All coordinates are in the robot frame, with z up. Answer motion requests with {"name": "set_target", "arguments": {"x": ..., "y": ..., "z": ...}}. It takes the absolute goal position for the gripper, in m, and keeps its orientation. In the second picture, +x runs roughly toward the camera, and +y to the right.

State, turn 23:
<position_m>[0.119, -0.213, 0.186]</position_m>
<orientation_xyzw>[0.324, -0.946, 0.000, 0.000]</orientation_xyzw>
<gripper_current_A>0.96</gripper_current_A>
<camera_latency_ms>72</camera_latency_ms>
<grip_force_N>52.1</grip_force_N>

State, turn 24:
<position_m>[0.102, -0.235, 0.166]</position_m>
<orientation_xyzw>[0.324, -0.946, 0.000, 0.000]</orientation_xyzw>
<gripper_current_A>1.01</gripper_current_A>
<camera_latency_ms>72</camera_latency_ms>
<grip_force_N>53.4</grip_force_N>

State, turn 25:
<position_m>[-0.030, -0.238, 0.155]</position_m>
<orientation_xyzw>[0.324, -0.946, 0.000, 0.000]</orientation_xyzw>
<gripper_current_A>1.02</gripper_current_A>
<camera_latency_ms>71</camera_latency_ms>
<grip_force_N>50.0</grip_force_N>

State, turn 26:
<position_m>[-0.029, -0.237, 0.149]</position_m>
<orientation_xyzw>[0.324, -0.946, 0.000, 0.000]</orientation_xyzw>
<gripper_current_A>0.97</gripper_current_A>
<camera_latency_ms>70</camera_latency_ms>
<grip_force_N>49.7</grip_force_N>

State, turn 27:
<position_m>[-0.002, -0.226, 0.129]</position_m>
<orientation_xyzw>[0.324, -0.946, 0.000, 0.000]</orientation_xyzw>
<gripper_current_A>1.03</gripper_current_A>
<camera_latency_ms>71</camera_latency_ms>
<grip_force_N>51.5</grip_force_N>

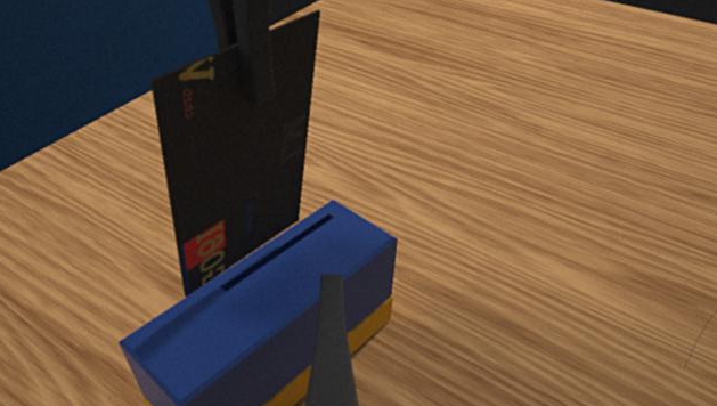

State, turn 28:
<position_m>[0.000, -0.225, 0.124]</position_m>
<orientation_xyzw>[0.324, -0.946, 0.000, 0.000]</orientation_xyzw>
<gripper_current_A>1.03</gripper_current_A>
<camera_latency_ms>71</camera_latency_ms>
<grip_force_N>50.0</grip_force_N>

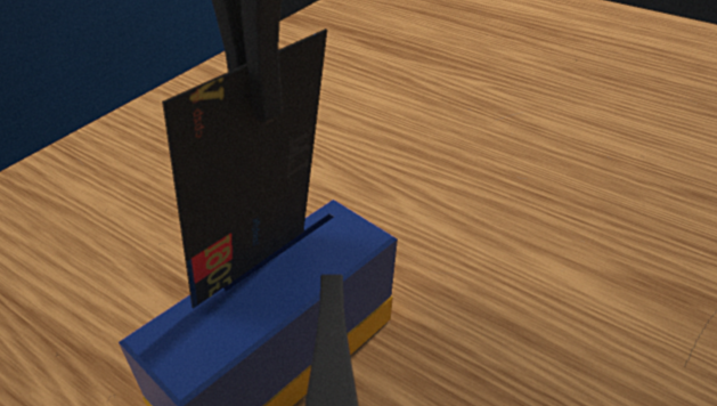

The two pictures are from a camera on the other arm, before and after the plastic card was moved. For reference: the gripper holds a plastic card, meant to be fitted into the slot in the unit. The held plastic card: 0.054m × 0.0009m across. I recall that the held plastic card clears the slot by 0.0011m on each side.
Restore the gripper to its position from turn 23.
{"name": "set_target", "arguments": {"x": 0.119, "y": -0.213, "z": 0.186}}
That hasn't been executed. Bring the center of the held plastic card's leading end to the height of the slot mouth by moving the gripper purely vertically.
{"name": "set_target", "arguments": {"x": 0.000, "y": -0.225, "z": 0.123}}
